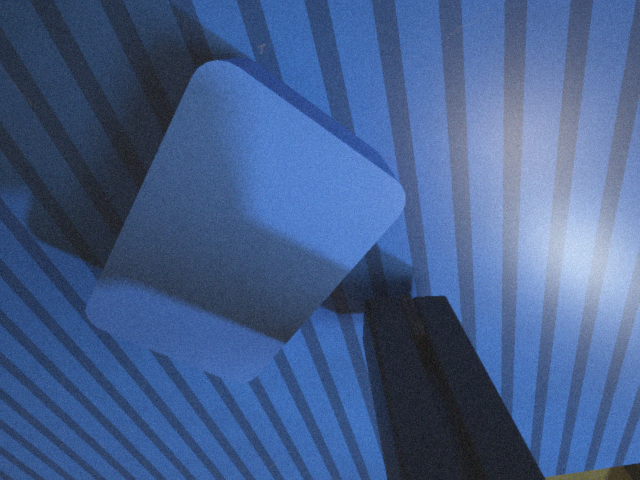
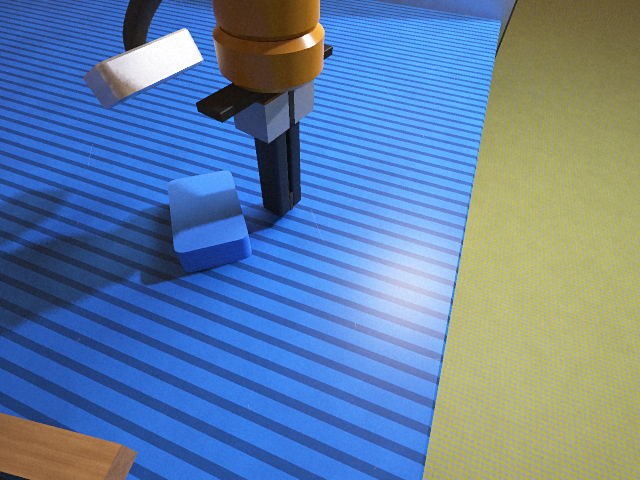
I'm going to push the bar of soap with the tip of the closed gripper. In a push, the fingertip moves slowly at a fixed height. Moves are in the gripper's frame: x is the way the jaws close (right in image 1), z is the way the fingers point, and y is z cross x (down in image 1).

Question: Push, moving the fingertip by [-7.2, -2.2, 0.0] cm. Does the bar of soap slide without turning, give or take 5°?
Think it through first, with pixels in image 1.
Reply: The push goes from [402, 317] to [183, 273].
In image 1, it goes mostly left.
The center of mass is at [240, 240]. Projected to the push's height, it's at [243, 233].
The push's line passes below the center of mass.
Pushing left, below the center of mass, turns it clockwise.
Answer: No.

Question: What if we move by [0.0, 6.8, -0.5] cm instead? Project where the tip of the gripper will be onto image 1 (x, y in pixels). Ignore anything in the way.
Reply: [390, 442]

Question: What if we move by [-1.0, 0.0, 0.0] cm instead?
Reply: [373, 318]

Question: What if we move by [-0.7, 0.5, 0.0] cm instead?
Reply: [382, 329]

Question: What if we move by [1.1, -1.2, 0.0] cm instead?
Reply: [438, 288]

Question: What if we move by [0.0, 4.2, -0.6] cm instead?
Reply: [395, 406]
